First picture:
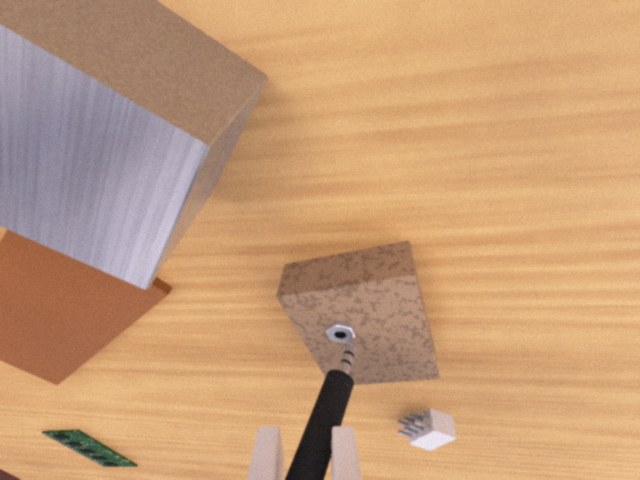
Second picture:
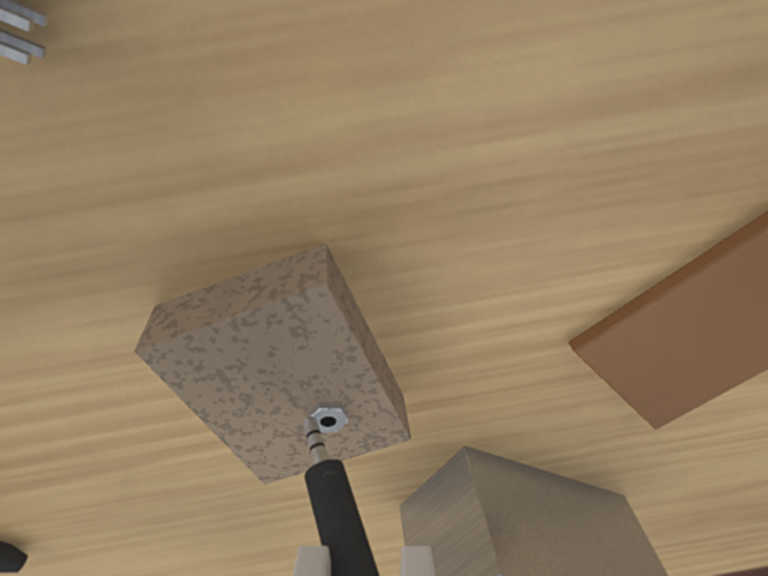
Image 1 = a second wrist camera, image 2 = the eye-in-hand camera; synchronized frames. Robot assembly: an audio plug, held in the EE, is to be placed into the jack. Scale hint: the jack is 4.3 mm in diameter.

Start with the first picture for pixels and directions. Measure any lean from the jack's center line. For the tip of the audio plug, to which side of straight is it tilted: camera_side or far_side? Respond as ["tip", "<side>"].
["tip", "far_side"]
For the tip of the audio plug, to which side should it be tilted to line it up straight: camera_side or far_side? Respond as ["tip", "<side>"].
["tip", "camera_side"]
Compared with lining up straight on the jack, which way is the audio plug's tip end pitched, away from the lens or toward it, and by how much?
Away from the lens, 5°
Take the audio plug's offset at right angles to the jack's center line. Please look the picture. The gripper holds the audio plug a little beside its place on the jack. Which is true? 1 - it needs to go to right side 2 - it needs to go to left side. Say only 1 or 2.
2
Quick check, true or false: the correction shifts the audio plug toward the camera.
True
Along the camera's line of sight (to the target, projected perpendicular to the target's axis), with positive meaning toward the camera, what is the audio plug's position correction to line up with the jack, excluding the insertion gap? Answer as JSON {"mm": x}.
{"mm": 3.1}
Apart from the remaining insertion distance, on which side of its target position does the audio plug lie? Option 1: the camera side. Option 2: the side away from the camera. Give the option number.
2
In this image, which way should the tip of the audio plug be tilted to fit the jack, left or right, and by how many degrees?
Left, 14 degrees
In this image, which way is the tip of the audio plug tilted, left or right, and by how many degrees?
Right, 14 degrees
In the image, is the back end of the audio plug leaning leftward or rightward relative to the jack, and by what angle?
Leftward, 14°
